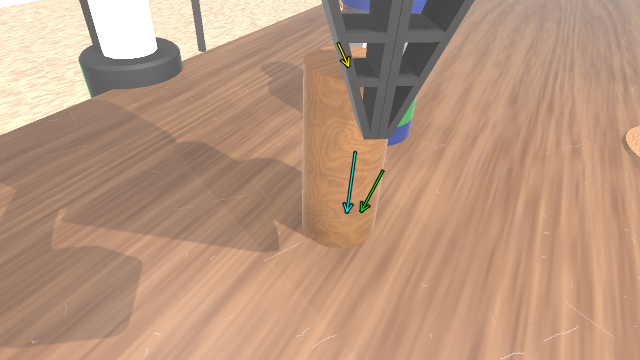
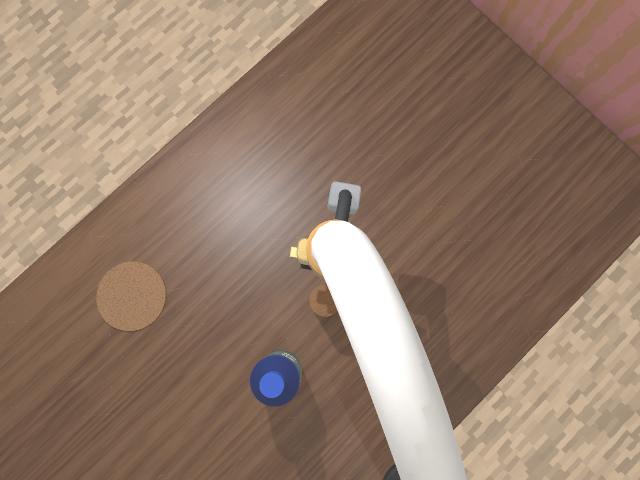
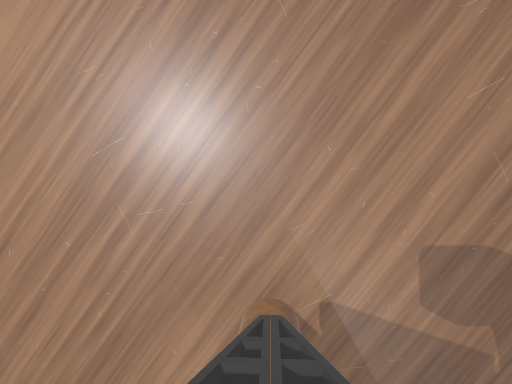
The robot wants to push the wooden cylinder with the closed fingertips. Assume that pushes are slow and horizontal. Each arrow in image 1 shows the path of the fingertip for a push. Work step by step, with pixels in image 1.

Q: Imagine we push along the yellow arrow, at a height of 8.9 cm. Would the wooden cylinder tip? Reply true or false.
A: Center of mass: [343, 153]
Path: [338, 43] to [348, 66]
The push is 8.9 cm up, and the edge of the base is 2.0 cm past the center of mass.
Tipping takes table friction over about 0.2, and most tables have more.
Answer: true
